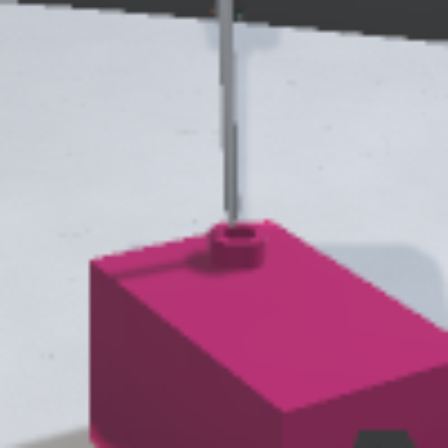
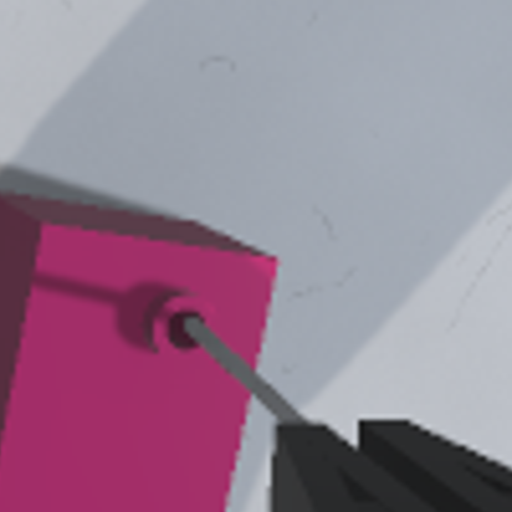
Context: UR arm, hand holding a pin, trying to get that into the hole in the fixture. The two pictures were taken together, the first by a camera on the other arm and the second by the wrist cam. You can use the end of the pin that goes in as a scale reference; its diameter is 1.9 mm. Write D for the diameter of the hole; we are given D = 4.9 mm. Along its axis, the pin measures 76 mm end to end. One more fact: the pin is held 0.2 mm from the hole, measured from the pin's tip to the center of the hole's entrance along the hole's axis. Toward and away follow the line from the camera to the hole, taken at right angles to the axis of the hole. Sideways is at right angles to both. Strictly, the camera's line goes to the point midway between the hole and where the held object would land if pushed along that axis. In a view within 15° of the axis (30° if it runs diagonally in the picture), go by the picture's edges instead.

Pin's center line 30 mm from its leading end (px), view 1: (225, 22)
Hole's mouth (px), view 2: (186, 329)

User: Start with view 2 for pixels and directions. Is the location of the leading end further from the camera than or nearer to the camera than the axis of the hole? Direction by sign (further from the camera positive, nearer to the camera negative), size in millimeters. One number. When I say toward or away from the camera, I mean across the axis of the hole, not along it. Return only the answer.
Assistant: -0.6

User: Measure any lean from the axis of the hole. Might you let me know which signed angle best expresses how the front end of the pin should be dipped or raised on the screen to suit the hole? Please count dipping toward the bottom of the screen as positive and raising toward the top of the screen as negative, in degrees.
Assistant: +4°

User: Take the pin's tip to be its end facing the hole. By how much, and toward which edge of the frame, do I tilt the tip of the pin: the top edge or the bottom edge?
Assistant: 4° toward the bottom edge

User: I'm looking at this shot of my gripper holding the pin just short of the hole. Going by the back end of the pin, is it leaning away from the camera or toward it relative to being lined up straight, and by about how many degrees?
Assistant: Toward the camera, 5°

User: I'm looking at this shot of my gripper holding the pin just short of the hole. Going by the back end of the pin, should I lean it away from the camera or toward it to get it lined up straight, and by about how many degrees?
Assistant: Away from the camera, 5°
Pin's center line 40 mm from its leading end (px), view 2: (289, 417)
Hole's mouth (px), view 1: (238, 232)
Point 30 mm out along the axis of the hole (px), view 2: (288, 394)
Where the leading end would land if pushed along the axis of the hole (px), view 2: (186, 319)
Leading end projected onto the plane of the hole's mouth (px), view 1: (232, 230)
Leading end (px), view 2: (186, 320)
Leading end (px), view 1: (232, 229)
